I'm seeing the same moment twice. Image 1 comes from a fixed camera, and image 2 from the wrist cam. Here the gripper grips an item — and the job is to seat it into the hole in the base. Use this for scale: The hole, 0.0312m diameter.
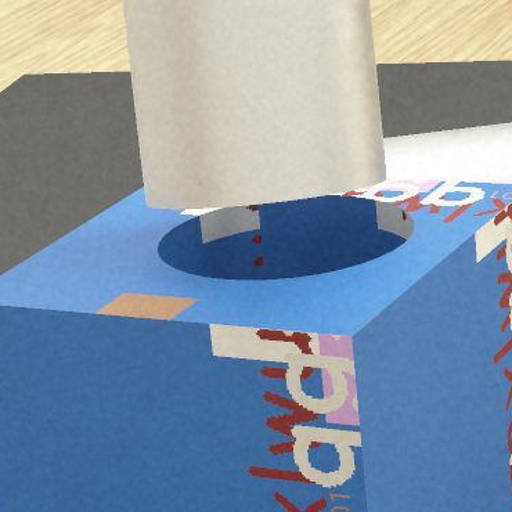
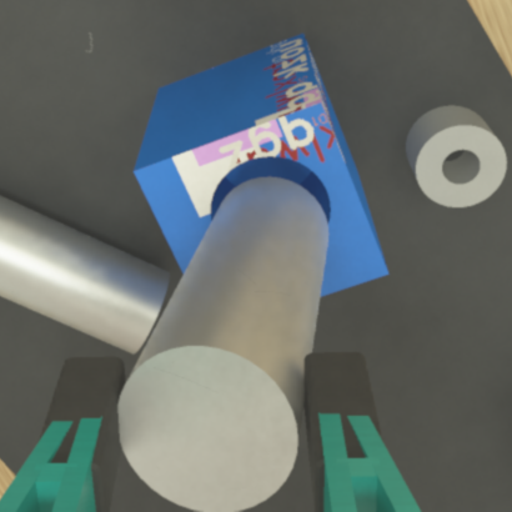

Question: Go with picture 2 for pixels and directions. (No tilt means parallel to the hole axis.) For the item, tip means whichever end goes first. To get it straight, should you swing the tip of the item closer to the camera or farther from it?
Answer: closer

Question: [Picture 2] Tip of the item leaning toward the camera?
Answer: No

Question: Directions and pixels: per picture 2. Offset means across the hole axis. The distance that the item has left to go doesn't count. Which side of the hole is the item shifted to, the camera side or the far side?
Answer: The far side, 2.3 mm.

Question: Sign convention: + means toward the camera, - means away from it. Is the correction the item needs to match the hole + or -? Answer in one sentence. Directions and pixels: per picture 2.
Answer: The correction is +.
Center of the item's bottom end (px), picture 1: (266, 191)
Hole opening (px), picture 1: (285, 235)
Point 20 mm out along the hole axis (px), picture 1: (269, 74)
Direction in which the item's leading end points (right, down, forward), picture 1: [0.11, 0.98, 0.18]
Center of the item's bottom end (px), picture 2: (271, 231)
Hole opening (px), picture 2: (270, 211)
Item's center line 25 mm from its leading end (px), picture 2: (256, 275)
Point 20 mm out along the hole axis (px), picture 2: (273, 252)
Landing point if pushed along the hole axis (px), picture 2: (270, 219)
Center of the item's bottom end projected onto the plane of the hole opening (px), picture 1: (271, 241)

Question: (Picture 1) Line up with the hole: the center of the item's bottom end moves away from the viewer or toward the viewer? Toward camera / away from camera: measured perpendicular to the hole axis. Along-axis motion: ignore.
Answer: Away
